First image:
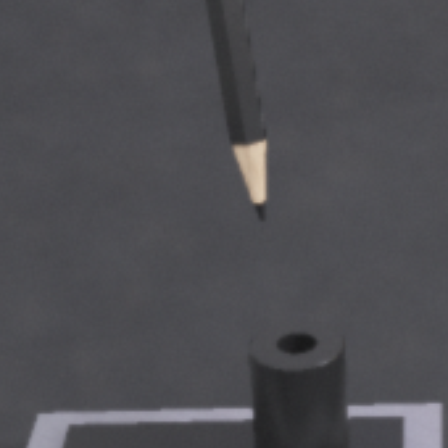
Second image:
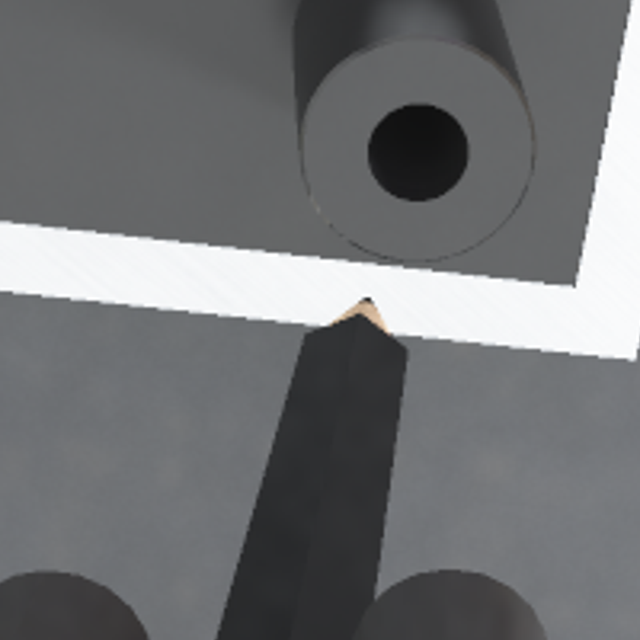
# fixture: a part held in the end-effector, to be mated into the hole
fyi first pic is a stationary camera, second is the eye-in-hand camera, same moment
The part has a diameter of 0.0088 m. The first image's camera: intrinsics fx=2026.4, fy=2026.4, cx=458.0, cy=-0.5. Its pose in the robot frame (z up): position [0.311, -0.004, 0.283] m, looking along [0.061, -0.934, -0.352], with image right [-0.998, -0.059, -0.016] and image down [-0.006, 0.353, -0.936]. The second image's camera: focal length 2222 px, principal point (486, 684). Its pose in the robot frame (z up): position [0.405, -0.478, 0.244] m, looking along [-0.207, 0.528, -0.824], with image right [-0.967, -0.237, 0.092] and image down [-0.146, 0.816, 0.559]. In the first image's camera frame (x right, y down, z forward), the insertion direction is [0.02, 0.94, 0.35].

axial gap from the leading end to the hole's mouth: 32 mm
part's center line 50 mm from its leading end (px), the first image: (225, 3)
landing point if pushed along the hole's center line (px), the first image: (269, 346)
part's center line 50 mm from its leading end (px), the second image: (321, 522)
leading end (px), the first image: (262, 220)
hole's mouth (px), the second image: (418, 153)

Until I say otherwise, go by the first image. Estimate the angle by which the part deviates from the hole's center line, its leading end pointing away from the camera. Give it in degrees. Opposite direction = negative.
-8.9
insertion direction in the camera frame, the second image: [-0.09, -0.56, 0.82]
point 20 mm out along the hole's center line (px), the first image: (292, 265)
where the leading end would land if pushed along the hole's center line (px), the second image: (350, 157)
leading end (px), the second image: (367, 302)
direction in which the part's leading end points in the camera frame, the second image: [0.01, -0.42, 0.91]

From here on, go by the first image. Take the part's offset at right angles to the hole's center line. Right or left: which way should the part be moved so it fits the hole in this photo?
right

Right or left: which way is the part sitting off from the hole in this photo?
left
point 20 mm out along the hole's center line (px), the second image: (433, 238)
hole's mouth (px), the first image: (296, 343)

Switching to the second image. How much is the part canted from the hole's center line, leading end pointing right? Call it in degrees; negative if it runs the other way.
+4.5
